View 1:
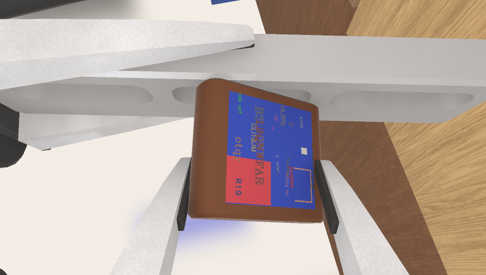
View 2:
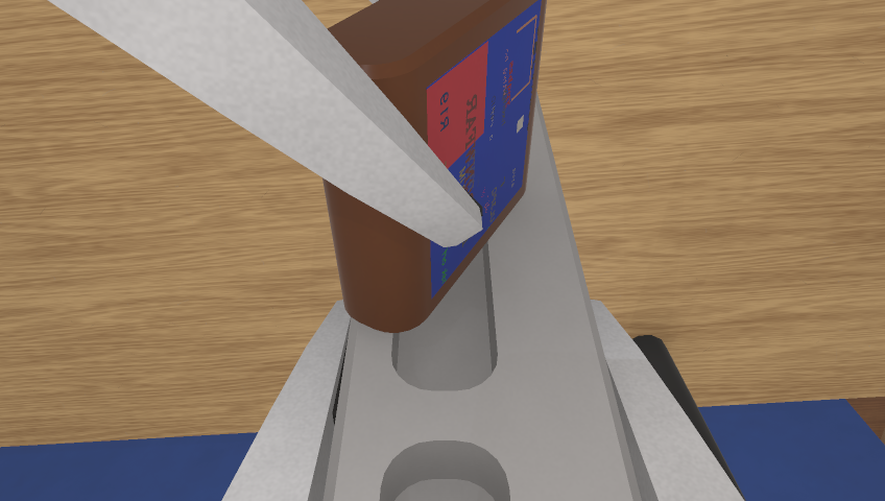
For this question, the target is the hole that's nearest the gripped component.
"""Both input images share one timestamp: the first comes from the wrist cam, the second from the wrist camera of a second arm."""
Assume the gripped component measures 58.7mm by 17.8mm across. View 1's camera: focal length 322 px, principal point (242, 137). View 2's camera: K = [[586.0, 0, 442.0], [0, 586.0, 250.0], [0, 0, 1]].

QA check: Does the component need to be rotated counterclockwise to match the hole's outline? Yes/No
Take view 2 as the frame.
Yes
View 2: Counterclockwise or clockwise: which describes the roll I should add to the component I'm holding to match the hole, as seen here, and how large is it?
Counterclockwise, 29.8°.
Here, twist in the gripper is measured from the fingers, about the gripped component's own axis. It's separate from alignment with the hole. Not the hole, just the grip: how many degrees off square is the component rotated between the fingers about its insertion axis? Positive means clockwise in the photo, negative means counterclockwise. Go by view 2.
29.8°
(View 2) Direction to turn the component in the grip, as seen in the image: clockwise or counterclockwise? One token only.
counterclockwise
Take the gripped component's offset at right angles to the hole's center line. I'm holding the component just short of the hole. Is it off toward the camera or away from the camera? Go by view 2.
It's off away from the camera.
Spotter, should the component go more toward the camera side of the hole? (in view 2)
Yes
